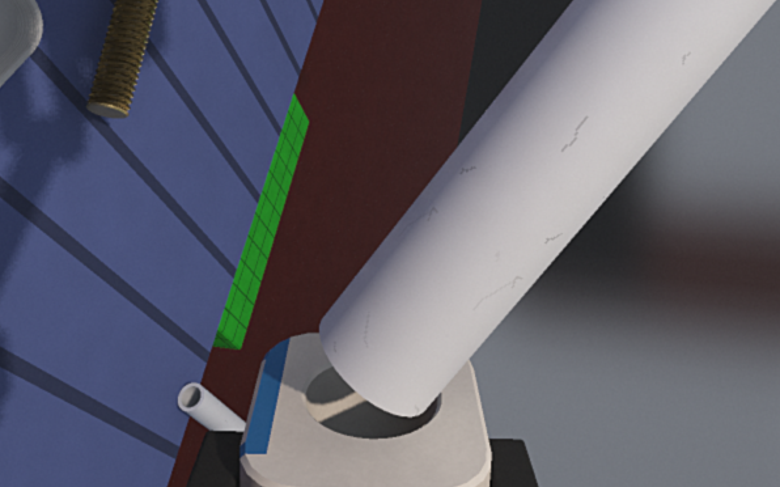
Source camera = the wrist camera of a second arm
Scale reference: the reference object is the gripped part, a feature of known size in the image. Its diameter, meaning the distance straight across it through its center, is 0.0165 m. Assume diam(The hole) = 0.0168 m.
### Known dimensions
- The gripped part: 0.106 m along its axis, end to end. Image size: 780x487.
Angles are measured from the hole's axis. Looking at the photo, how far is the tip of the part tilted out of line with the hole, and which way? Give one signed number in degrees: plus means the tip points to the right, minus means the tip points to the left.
-33°
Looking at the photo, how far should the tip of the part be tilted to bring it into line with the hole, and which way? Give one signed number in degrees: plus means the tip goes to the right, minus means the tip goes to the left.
33°
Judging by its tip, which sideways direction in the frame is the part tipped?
Left
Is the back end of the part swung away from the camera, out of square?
No
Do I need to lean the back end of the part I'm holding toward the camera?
No.
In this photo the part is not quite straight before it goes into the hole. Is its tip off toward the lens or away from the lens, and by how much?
Away from the lens, 2°
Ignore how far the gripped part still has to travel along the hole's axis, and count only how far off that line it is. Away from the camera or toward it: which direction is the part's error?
Toward the camera.
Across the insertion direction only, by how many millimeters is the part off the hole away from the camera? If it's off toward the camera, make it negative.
-2 mm
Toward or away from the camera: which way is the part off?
Toward the camera
